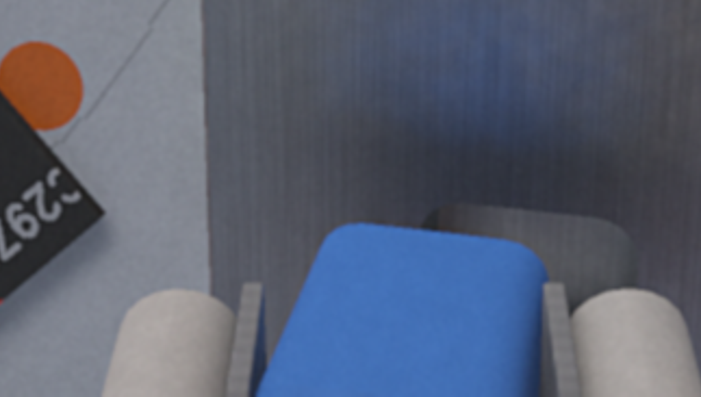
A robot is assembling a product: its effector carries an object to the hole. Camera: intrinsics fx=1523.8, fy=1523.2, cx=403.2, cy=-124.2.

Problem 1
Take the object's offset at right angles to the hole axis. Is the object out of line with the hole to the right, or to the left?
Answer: left

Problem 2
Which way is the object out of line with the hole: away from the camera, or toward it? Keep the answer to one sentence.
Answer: It is out of line toward the camera.

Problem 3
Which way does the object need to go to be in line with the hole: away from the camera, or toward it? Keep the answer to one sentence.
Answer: It needs to go away from the camera.
